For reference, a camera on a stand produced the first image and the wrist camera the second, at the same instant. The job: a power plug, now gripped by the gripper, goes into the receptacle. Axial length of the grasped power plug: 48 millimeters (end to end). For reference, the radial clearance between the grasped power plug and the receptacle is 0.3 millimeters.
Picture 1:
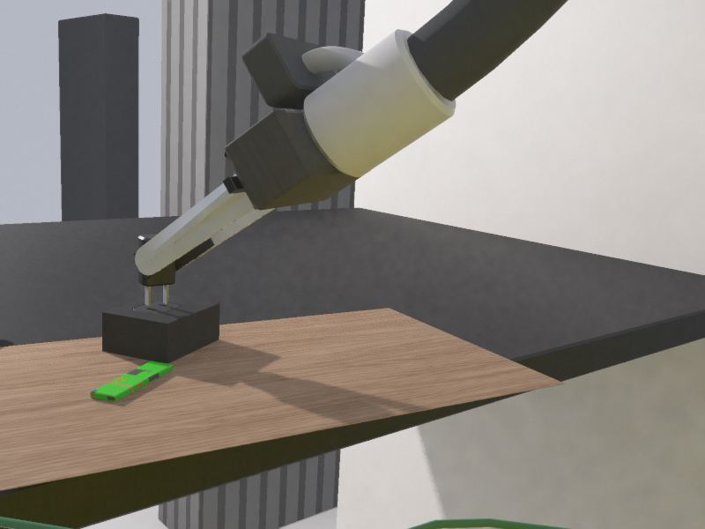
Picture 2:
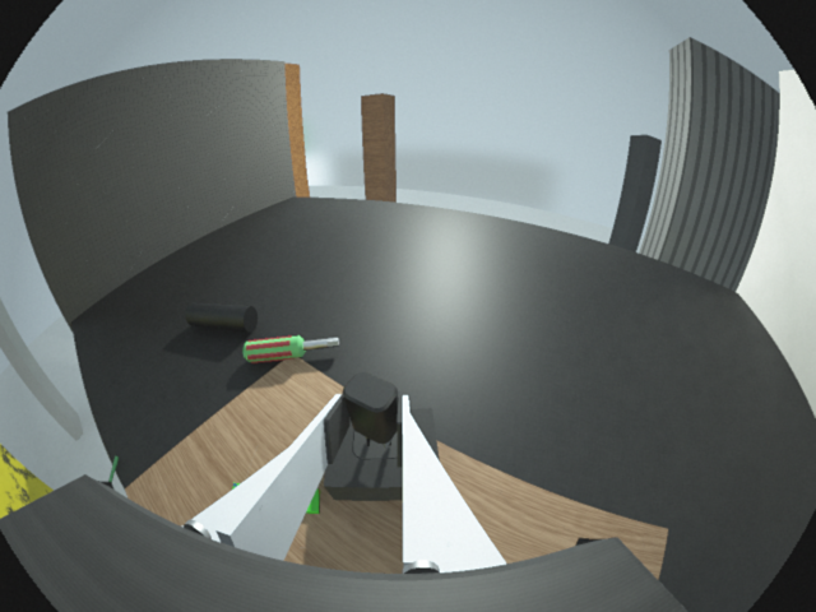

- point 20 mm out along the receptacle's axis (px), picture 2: x=375, y=423
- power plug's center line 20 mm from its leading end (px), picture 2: x=375, y=421
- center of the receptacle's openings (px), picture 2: x=378, y=440
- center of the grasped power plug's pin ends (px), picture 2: x=378, y=439
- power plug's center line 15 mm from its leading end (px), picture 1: x=156, y=283
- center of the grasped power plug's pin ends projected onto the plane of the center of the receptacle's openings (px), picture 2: x=378, y=440

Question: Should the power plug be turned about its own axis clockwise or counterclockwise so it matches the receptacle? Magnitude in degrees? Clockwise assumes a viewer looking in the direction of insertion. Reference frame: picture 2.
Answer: counterclockwise, 32 degrees

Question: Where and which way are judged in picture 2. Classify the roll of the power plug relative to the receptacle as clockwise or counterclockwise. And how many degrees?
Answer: clockwise, 32 degrees

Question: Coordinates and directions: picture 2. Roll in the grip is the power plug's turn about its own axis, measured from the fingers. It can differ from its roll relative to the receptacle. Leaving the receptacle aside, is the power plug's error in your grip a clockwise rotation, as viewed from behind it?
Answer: Yes

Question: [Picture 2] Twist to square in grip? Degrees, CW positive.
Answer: -30°
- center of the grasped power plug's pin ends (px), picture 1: x=156, y=304
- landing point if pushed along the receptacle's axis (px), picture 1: x=156, y=307
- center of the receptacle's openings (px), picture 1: x=156, y=307
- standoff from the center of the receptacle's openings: 2 mm

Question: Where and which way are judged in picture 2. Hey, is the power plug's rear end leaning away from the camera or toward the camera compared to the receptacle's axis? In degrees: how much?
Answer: 0 degrees

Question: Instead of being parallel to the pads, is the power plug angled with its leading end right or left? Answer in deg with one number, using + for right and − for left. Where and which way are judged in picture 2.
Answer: 1
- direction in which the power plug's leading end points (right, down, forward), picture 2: [0.02, 0.81, 0.59]
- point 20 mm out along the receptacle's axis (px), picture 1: x=156, y=278
